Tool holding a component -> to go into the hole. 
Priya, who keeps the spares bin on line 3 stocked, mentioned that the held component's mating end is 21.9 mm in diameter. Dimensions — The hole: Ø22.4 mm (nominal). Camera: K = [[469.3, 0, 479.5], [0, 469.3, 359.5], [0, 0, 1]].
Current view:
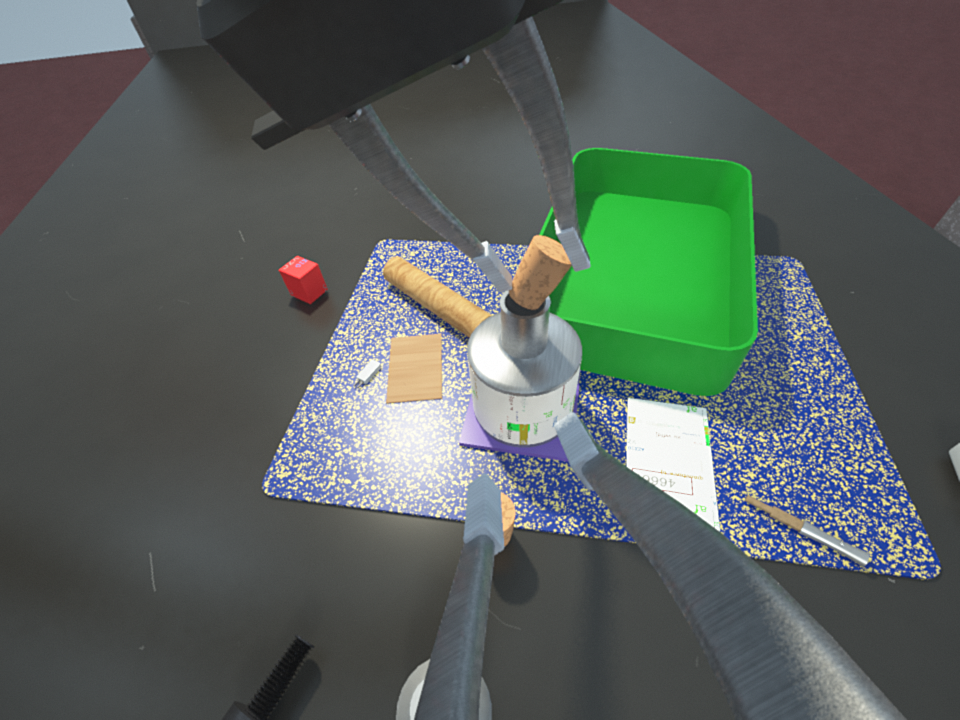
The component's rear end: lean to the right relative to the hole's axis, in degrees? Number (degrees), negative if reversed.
+27
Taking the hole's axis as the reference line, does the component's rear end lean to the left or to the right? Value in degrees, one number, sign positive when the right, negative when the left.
+27
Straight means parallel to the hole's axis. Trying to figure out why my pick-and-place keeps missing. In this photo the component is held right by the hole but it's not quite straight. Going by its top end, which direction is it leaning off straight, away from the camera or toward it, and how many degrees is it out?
Away from the camera, 12°
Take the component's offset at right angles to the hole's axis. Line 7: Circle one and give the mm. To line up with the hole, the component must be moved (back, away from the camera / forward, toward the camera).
Back, away from the camera, 2.4 mm
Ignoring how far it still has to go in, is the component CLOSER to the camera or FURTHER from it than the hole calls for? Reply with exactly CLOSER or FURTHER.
CLOSER
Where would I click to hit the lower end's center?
(523, 298)
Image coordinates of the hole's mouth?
(525, 301)
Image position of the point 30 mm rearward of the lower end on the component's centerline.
(553, 250)
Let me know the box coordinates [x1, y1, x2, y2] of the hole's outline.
[504, 287, 546, 316]
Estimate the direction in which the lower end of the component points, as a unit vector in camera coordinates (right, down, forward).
[-0.42, 0.70, 0.58]
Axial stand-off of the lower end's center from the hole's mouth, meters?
0.0047 m
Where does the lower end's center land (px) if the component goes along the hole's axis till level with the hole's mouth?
(523, 304)
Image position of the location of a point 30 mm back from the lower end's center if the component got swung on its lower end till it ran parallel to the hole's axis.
(524, 250)
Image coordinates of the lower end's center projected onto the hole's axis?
(525, 294)
